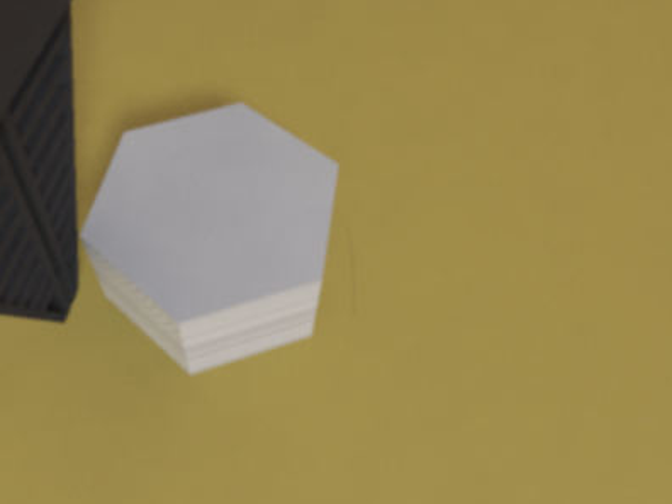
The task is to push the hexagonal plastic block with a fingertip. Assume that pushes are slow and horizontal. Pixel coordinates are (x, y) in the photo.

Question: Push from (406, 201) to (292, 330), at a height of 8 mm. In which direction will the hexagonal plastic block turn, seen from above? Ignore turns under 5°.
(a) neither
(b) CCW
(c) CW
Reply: c
